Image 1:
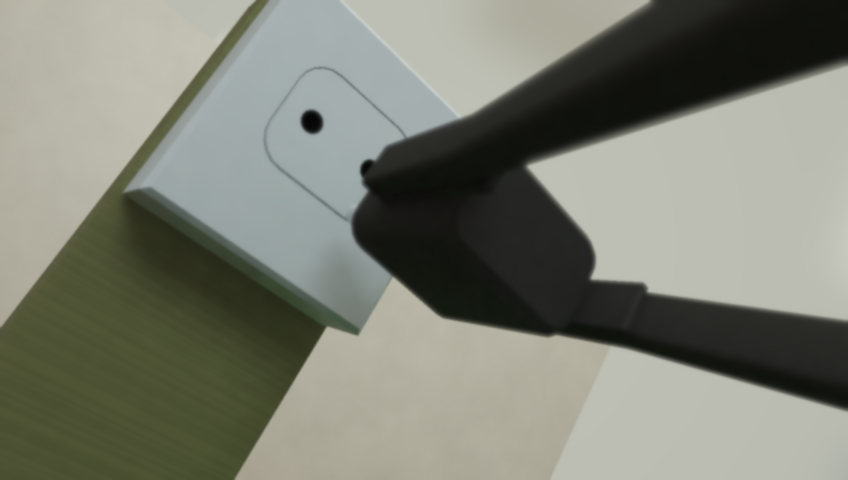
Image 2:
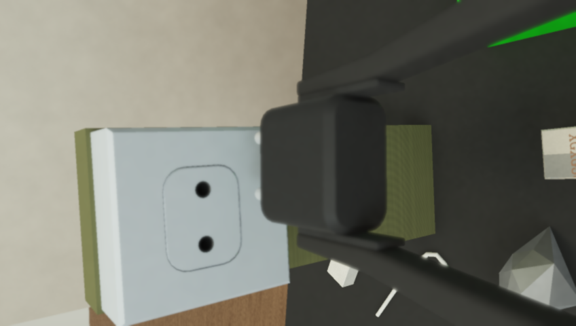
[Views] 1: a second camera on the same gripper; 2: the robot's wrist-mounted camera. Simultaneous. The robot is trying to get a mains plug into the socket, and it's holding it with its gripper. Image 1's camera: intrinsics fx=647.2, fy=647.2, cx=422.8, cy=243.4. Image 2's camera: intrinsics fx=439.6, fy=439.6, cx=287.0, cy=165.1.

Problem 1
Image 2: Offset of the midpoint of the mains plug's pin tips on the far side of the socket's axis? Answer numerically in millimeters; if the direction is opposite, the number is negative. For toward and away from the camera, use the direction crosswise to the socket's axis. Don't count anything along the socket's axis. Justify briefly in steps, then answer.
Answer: Image 2: leading end at (259, 165), socket at (204, 216)
Image 1: leading end at (382, 240), socket at (342, 147)
Let g be the gap along the axis, d the offset away from image 2's camera, and s the offset downward in image 2
s ≈ -19.3 mm
In image 2 it looks 14.0 mm out along the axis: 0.43 g + 0.89 d + 0.13 s = 14.0
In image 1 it looks 3.8 mm out along the axis: 0.45 g - 0.78 d - 0.44 s = 3.8
Solving: g = 11.8 mm, d = 12.8 mm
Answer: 12.8
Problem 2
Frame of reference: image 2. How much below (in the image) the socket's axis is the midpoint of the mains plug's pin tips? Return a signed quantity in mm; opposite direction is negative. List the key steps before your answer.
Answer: Leading end at (259, 165), socket at (204, 216)
Gap along the axis ≈ 11.9 mm
Pushed straight in, it lands at (242, 165)
Its miss has a component of 54.4 px up in the image
Scale that way ≈ 2.82 px/mm
Offset = 54.4 / 2.82 = 19.3 mm
Answer: -19.3
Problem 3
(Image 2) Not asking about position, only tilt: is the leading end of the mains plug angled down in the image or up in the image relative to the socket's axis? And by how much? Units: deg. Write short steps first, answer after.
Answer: Leading end at (259, 165)
50 mm back along its center line: (361, 163)
If it were straight, that would be at (364, 165)
The difference has a component of 1.2 px up in the image
At about 3.98 px/mm, that's 1.2 / 3.98 = 0.3 mm
Its back end leans asin(0.3 / 50) = 0° that way
Answer: 0 degrees
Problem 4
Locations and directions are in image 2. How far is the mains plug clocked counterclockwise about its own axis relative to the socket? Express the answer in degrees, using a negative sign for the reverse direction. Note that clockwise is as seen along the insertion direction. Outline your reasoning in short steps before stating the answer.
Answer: Across its leading end, its midline runs from (259, 132) to (259, 199)
Matched to the socket, that would run from (257, 132) to (261, 199)
So it's rolled about 3° clockwise
Answer: -3
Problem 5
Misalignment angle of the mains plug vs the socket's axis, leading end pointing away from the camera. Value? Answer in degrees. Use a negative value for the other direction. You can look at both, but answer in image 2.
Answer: 1
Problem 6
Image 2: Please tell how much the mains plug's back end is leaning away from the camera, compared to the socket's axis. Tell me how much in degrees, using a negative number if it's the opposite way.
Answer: -1
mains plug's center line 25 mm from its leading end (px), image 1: (445, 241)
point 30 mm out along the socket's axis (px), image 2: (248, 226)
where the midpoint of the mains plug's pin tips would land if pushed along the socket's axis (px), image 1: (358, 239)
